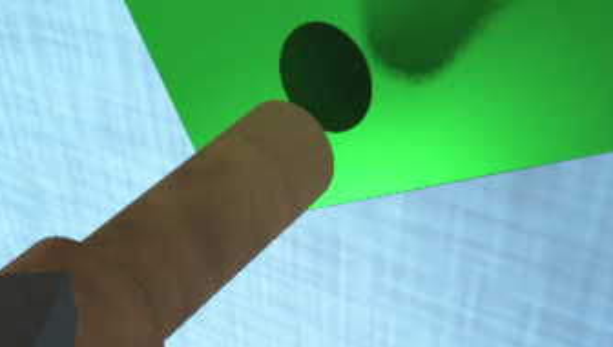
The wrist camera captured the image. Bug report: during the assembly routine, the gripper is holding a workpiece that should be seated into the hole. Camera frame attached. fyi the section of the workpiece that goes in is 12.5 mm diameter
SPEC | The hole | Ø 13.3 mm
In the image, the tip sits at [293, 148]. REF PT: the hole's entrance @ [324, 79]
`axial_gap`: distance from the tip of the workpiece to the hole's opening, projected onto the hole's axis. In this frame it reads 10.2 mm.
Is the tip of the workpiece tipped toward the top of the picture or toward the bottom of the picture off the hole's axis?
up
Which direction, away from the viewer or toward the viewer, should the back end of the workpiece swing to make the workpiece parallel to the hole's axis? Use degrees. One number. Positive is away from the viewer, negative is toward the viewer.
+2
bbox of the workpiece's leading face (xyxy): [257, 105, 330, 188]
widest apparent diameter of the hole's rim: 116 px
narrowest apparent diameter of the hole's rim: 87 px
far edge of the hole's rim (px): [291, 105]
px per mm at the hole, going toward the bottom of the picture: 8.7
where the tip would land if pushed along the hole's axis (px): [342, 110]
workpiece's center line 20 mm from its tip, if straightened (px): [181, 234]
